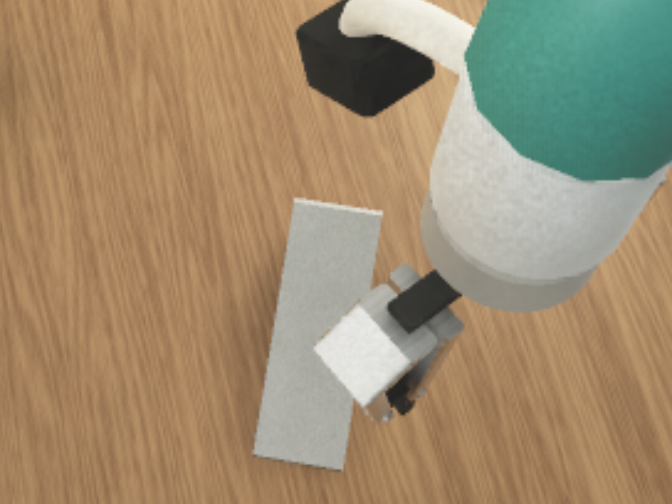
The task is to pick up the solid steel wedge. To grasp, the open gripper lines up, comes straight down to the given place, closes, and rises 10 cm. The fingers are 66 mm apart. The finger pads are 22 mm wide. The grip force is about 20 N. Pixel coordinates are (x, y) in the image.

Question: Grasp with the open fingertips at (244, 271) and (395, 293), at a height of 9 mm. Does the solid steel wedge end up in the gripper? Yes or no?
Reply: Yes
